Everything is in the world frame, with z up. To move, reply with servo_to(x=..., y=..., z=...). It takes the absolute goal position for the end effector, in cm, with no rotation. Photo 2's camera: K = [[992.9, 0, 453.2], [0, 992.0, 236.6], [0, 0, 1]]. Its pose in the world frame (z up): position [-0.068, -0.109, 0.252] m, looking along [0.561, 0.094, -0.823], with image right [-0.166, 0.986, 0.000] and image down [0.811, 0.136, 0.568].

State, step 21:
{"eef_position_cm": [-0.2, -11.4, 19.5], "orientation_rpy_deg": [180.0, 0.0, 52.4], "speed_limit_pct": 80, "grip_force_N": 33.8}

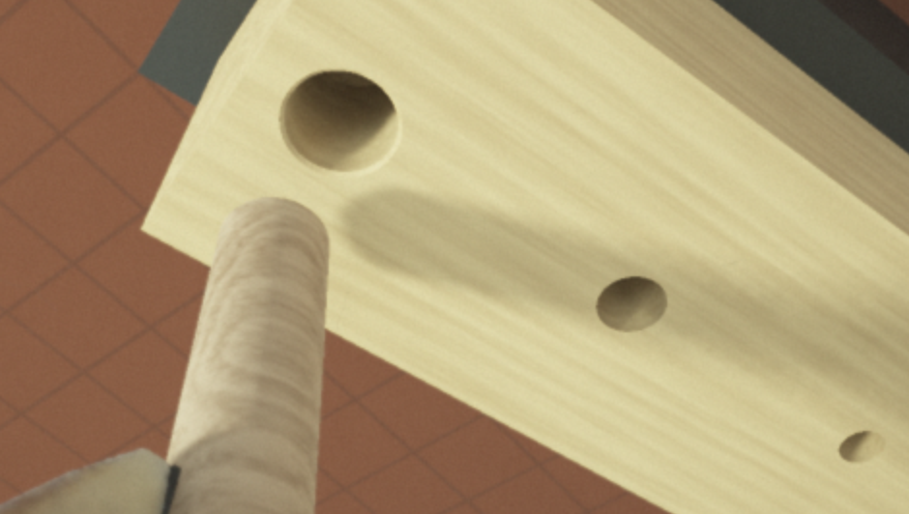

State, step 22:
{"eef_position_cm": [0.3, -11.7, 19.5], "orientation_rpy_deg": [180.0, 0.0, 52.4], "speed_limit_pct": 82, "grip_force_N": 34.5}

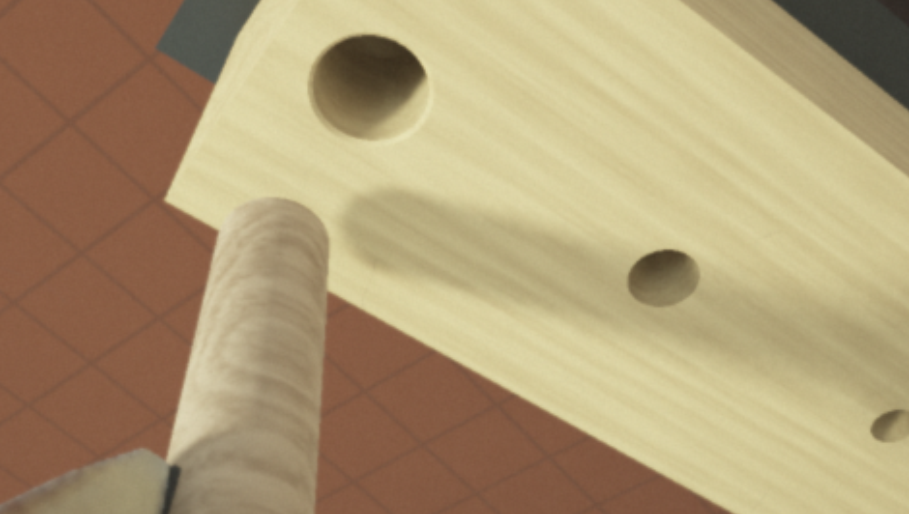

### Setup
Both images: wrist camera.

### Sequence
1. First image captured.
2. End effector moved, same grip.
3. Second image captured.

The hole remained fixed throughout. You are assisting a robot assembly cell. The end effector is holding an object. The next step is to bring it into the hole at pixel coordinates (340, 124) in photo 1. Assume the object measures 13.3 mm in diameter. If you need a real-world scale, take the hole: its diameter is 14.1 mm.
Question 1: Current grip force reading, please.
34.5 N
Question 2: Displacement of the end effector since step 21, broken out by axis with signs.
[0.5, -0.3, 0.0]
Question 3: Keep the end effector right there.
servo_to(x=0.3, y=-11.7, z=19.5)
